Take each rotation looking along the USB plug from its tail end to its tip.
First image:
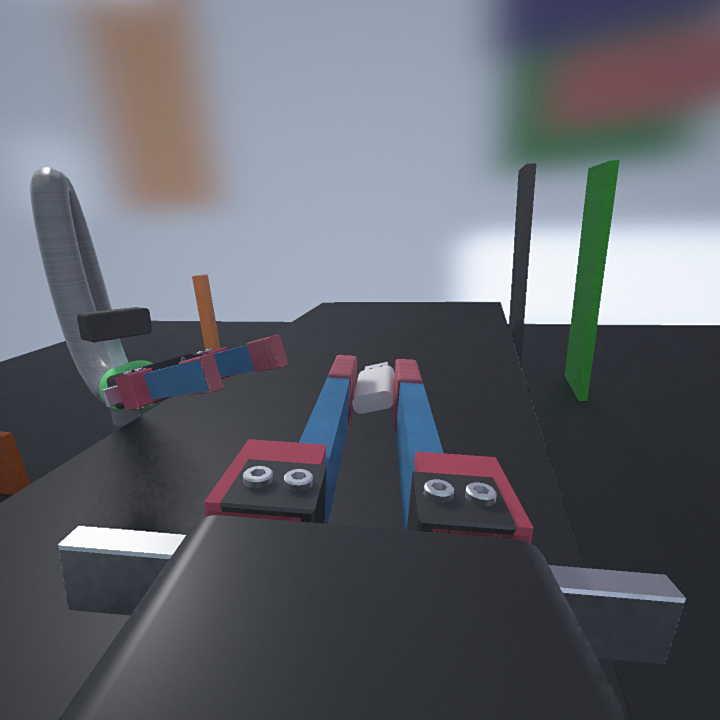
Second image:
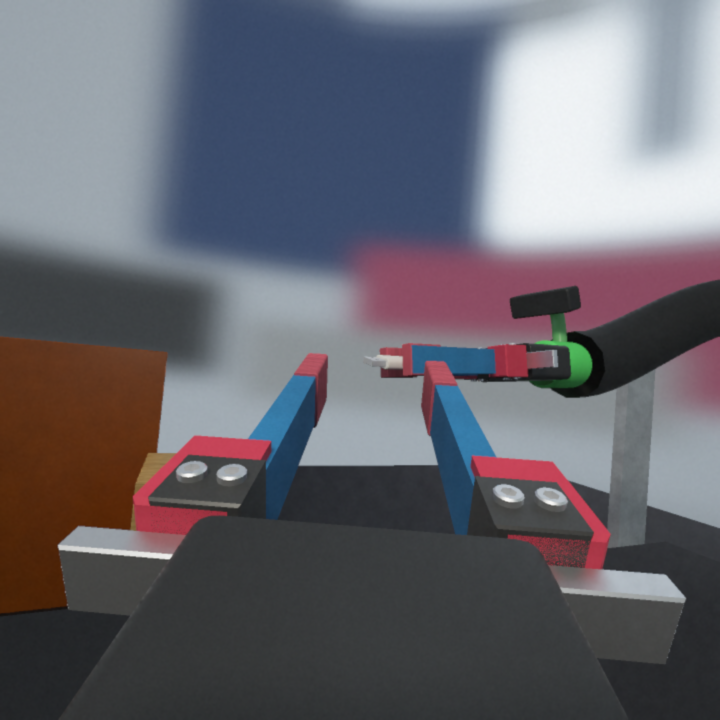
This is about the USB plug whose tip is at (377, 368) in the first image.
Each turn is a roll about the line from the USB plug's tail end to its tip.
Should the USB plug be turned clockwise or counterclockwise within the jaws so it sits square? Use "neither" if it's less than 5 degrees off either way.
Clockwise
